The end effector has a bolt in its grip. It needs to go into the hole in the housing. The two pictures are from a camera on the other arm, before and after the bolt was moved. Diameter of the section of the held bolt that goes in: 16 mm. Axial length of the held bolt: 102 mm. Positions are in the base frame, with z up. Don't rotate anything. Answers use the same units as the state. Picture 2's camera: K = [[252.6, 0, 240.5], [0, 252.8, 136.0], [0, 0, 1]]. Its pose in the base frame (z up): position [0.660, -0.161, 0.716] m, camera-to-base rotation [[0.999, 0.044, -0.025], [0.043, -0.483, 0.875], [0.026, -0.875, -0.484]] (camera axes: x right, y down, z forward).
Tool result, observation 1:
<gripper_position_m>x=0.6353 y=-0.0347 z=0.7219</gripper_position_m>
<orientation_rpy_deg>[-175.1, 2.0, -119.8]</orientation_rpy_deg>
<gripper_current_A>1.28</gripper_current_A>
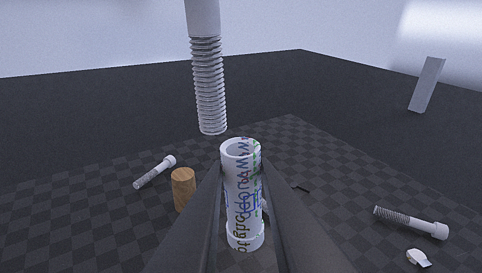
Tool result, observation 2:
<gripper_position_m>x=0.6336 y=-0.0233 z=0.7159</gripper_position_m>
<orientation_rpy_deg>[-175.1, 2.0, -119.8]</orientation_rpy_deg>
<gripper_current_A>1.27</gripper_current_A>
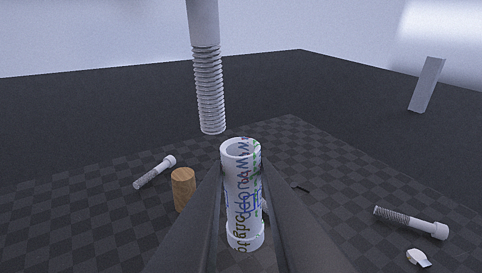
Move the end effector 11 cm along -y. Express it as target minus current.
x=0.0000 y=-0.1100 z=0.0000

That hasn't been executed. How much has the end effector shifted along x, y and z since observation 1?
x=-0.0017 y=0.0114 z=-0.0060
